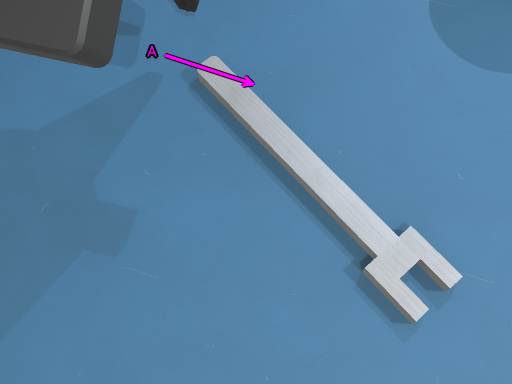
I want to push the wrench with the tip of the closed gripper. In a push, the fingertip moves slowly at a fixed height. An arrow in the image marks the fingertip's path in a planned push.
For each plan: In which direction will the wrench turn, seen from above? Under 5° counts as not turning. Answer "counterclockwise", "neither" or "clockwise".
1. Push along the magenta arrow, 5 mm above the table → clockwise
